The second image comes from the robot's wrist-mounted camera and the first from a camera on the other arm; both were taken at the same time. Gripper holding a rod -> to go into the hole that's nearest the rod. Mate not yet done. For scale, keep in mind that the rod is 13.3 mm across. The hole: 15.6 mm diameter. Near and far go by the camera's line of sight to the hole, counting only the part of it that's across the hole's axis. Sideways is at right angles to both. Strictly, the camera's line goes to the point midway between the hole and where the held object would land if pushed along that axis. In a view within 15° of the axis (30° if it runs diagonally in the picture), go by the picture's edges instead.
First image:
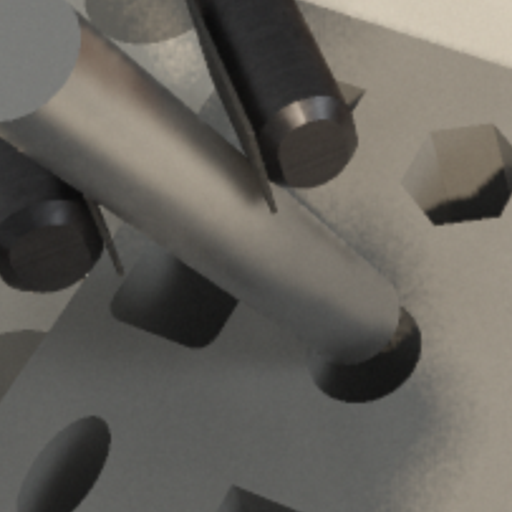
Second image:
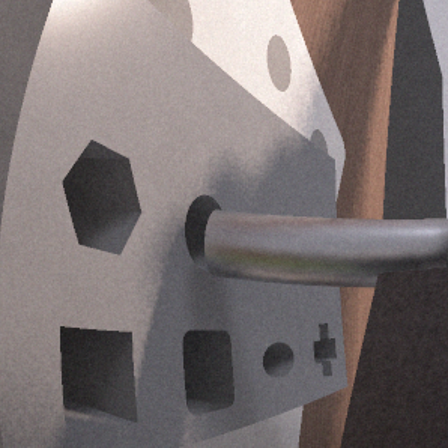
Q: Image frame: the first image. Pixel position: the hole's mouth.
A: (364, 349)
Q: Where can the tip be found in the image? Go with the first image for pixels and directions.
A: (352, 315)
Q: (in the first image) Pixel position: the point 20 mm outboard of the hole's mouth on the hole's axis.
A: (334, 276)
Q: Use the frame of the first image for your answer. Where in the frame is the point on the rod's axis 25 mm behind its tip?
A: (282, 261)
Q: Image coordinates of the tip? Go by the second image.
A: (216, 243)
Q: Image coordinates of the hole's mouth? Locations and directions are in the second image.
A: (207, 233)
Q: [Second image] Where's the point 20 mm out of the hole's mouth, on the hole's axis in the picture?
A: (295, 234)
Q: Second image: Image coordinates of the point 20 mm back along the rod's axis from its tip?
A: (316, 251)
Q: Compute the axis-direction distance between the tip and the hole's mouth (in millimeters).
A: 3.9
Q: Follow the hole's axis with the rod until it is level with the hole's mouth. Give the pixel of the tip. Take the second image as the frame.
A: (200, 242)
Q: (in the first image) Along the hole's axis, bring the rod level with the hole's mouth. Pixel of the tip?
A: (357, 329)
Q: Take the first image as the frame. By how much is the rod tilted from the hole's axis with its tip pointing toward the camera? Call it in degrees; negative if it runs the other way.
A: -8.1
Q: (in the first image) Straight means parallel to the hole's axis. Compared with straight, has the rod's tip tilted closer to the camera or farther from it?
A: Farther from the camera.
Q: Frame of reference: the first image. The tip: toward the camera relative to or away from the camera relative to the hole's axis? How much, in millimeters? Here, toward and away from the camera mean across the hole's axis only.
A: 3.3 mm away
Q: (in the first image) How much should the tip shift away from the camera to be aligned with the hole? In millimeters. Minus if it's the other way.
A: -3.3
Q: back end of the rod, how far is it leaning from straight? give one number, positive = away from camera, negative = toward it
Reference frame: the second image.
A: +14.1°
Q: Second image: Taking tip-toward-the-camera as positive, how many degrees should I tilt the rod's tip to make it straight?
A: -14.1 degrees
